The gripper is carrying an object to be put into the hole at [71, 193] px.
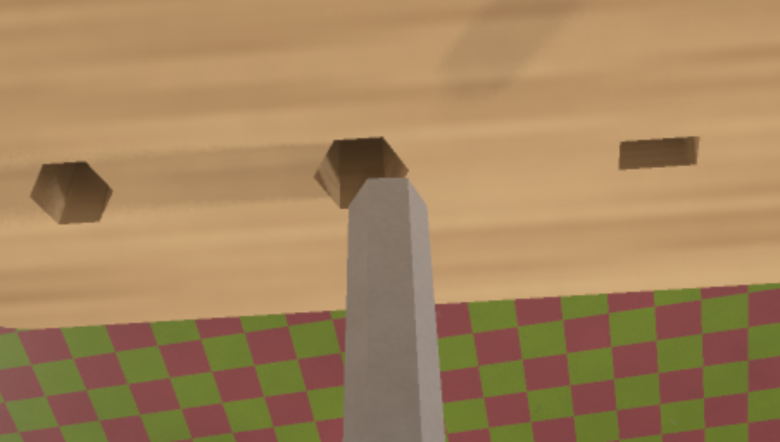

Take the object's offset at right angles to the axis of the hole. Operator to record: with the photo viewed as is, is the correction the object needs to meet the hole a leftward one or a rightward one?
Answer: Leftward
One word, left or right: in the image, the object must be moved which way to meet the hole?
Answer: left
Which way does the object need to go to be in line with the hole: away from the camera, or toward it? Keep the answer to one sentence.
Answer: It needs to go away from the camera.
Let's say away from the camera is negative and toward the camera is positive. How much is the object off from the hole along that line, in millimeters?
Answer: +9.7 mm
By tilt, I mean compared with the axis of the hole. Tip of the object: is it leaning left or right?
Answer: Right.
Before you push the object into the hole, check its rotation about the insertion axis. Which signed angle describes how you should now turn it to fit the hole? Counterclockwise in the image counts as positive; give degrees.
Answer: +3°
